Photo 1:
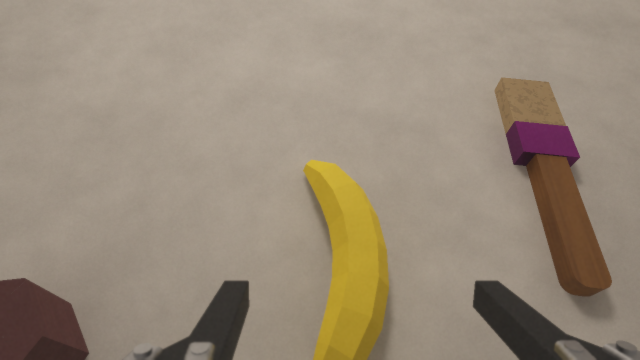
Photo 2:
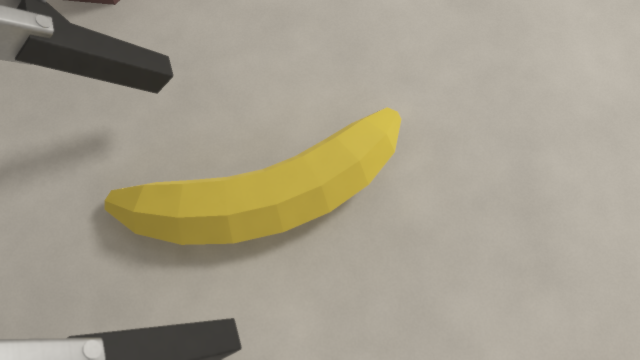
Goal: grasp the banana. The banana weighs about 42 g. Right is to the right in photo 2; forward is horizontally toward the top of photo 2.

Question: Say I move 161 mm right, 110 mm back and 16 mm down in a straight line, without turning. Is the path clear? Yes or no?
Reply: No
